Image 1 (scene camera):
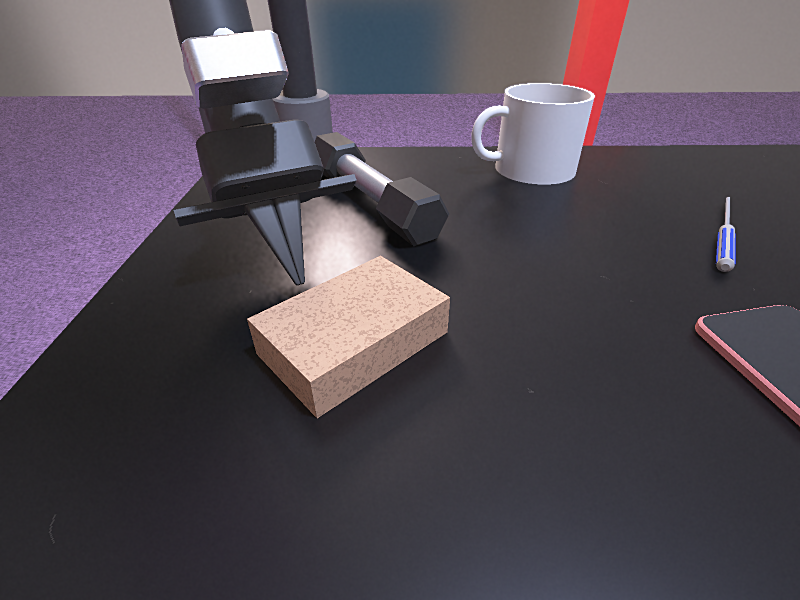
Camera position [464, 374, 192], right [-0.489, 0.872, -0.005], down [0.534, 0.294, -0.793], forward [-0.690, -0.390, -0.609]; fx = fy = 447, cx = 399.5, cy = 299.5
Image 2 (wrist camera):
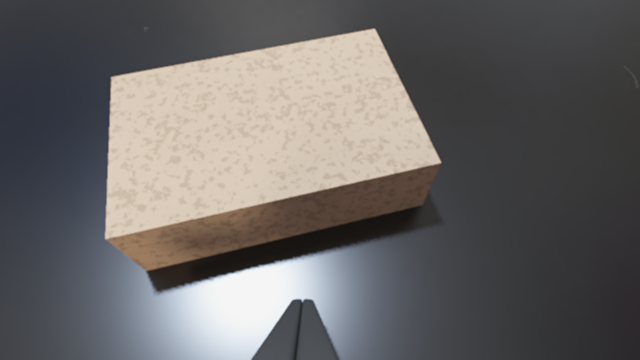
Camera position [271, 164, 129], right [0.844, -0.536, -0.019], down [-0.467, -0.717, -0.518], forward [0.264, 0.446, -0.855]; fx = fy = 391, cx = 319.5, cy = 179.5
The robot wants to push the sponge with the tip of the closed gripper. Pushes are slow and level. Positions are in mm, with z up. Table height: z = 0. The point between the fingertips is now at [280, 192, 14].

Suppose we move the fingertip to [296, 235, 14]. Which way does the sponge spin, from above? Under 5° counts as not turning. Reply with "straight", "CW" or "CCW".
straight
